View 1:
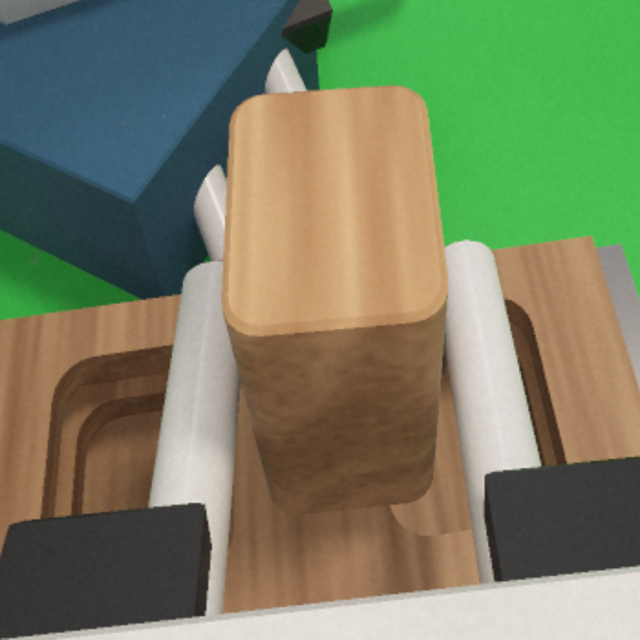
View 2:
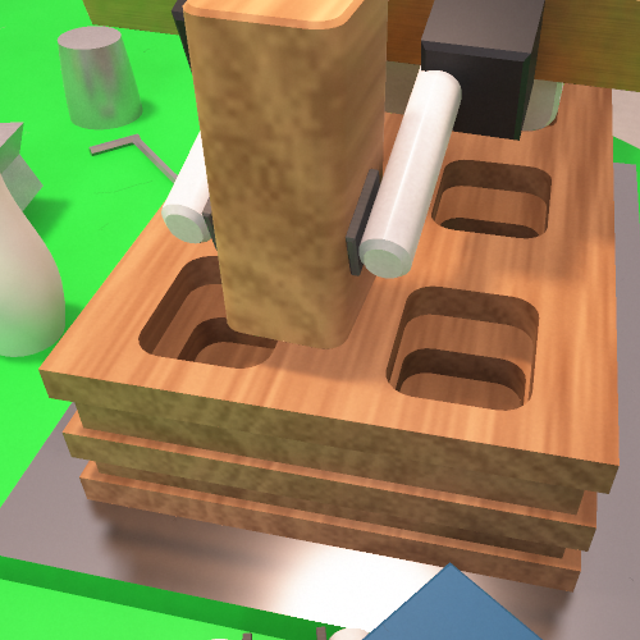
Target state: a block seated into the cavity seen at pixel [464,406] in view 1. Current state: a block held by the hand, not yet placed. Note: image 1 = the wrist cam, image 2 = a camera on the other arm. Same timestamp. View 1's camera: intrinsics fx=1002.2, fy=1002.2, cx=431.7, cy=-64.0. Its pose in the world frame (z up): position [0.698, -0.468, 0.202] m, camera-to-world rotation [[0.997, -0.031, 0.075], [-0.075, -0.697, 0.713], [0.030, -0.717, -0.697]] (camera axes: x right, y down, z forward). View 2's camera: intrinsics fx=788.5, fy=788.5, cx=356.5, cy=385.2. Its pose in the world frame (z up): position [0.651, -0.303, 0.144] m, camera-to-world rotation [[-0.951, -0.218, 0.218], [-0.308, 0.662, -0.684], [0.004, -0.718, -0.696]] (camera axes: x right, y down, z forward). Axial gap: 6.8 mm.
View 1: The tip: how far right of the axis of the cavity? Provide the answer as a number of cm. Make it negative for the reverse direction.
-1.70

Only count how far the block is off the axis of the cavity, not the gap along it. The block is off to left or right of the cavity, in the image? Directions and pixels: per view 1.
Left

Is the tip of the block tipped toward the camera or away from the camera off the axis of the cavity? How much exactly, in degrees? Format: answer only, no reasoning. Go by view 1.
0 deg

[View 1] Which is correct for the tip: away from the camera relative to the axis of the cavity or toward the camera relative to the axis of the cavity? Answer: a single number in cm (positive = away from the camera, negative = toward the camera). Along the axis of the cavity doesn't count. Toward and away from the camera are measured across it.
-0.22

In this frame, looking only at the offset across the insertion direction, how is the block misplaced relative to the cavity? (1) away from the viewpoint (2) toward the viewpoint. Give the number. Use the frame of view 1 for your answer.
2

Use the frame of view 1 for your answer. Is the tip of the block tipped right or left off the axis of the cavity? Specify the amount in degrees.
0 deg

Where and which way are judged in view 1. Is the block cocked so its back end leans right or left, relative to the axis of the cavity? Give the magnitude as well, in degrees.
0 deg

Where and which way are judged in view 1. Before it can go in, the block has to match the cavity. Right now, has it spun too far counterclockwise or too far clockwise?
clockwise
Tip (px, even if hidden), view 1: (348, 400)
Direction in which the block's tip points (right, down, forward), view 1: [-0.03, 0.72, 0.69]
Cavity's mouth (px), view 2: (224, 307)
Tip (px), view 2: (306, 294)
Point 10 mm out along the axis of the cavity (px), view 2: (218, 265)
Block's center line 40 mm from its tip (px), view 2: (296, 83)
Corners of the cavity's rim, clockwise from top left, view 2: (192, 252), (310, 268), (263, 373), (127, 351)
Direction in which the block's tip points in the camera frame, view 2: [-0.01, 0.71, 0.70]
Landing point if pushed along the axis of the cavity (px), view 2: (307, 323)
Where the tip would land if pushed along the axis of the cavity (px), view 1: (349, 418)
